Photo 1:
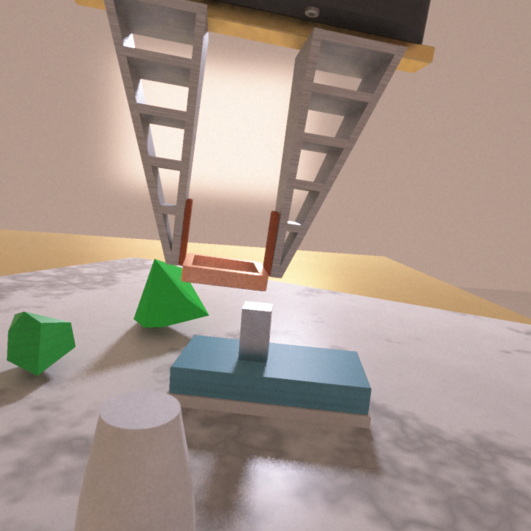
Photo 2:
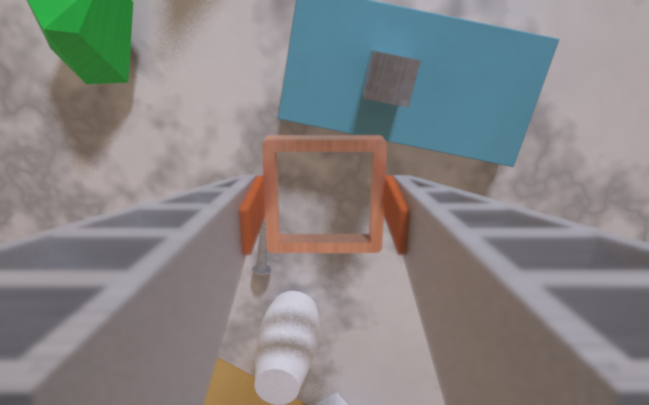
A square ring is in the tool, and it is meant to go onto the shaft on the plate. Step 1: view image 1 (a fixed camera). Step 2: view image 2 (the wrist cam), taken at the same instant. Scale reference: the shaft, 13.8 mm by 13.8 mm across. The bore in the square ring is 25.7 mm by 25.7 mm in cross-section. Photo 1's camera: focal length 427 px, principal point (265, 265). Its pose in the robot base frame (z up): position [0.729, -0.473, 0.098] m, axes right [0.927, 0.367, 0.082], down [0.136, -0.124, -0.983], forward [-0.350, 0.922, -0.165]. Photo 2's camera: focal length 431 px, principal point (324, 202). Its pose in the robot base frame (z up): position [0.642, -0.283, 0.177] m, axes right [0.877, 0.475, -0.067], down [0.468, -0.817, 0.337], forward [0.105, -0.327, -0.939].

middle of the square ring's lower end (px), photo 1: (223, 278)
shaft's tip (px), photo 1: (257, 306)
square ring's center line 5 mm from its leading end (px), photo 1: (224, 266)
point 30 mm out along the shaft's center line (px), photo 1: (262, 244)
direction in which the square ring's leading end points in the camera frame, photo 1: [-0.15, 0.98, 0.15]
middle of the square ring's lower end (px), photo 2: (324, 191)
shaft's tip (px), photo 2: (391, 79)
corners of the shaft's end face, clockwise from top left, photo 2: (374, 50), (420, 60), (408, 107), (363, 98)
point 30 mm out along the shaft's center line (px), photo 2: (401, 88)
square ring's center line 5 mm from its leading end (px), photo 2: (324, 197)
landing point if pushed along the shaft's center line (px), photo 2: (328, 173)
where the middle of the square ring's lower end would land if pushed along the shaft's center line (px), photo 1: (220, 322)

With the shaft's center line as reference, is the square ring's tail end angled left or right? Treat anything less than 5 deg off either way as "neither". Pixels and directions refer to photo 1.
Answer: neither

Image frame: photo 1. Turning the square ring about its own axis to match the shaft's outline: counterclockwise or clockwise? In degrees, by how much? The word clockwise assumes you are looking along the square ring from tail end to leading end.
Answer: clockwise, 10.9 deg

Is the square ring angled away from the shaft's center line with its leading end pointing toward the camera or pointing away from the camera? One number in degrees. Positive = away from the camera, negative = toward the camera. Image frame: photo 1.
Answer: -0.4

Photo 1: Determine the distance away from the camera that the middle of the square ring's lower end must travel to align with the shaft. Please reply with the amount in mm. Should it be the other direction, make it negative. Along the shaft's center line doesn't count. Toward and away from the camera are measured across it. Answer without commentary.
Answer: 31

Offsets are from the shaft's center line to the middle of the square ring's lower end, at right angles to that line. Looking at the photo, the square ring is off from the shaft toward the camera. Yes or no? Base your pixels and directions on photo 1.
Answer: Yes
